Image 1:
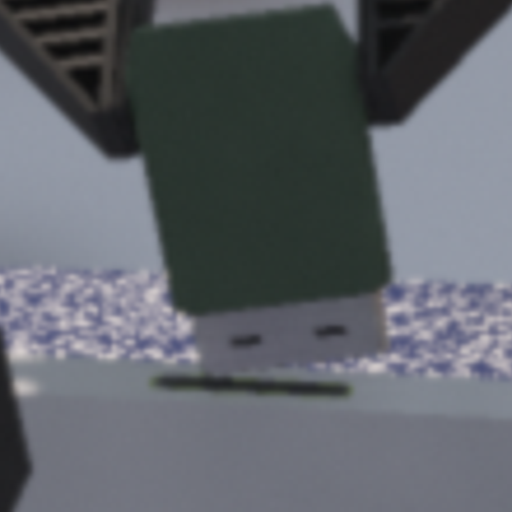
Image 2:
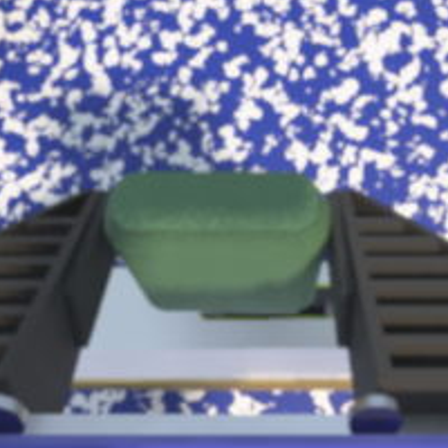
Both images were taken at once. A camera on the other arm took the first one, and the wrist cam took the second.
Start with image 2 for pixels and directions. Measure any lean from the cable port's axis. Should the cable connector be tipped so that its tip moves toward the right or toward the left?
Its tip should move toward the right.

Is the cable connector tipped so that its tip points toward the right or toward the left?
Its tip points toward the left.

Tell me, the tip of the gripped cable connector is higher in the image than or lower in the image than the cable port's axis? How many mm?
lower, 0.4 mm

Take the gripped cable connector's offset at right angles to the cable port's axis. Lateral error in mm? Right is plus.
-6.6 mm

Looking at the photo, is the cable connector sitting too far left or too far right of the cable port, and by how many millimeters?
Too far left, 6.6 mm
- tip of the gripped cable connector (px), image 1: [296, 360]
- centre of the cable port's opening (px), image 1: [252, 386]
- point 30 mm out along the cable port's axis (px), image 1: [250, 189]
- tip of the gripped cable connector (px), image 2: [233, 300]
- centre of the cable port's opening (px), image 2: [267, 302]
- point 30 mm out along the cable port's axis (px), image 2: [237, 256]
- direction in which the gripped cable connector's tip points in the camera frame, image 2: [0.00, 0.38, 0.93]
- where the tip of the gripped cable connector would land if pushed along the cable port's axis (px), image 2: [237, 305]
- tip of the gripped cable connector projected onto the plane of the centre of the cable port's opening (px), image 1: [296, 387]
